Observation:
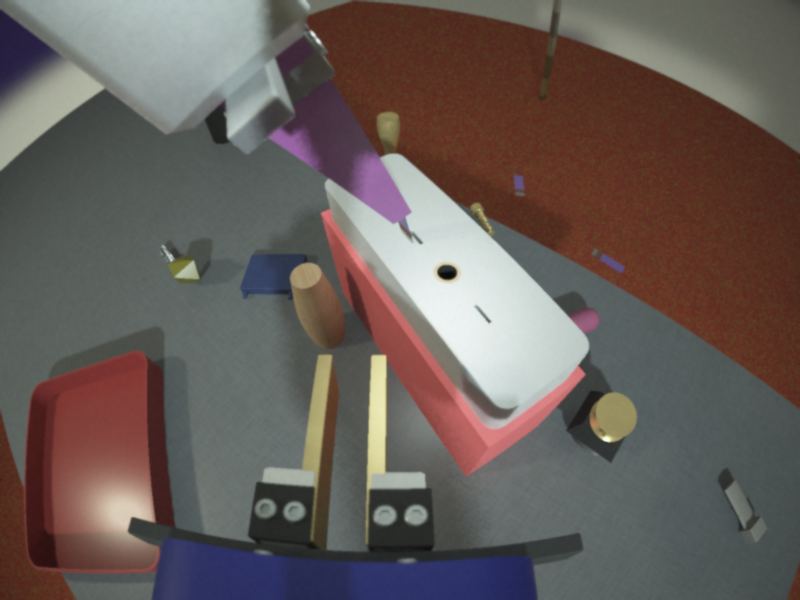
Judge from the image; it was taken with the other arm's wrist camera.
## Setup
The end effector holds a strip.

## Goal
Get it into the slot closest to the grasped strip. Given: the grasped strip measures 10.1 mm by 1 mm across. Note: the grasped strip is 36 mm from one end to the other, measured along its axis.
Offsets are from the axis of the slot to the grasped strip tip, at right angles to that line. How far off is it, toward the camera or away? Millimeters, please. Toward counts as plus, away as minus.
+1.4 mm
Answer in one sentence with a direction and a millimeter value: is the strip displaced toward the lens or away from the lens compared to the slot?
It is displaced 1.4 mm toward the lens.
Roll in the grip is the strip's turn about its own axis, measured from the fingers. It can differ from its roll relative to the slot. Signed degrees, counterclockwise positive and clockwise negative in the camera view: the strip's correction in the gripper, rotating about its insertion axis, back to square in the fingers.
-12°
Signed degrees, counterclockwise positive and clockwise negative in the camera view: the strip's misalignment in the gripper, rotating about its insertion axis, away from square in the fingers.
12°
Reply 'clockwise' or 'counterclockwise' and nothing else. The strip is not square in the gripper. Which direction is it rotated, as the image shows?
counterclockwise
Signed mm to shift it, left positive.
-4.3 mm
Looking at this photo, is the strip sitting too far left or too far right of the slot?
It's sitting too far left.
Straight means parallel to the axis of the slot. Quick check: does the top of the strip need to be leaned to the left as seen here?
No.
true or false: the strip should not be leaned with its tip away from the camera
true
